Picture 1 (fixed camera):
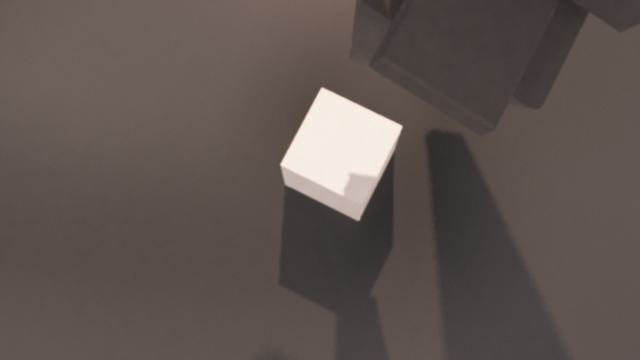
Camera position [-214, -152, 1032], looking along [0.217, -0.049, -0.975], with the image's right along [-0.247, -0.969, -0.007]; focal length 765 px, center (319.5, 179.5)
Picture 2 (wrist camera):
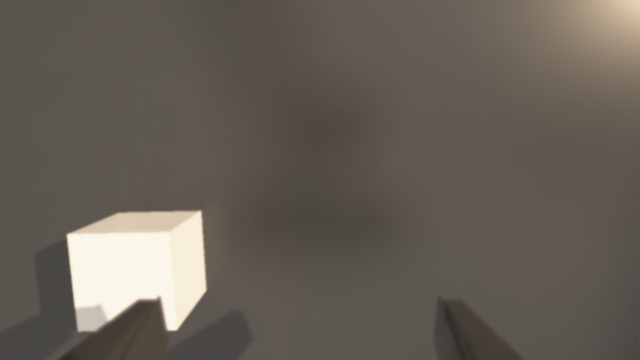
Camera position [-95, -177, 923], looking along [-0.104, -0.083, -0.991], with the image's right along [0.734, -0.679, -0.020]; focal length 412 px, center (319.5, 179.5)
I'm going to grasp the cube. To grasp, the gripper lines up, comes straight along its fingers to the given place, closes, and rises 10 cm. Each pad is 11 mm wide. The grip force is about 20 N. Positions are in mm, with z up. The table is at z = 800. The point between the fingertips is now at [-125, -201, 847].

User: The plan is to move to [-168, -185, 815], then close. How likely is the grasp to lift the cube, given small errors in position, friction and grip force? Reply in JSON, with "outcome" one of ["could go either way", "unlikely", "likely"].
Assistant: {"outcome": "could go either way"}
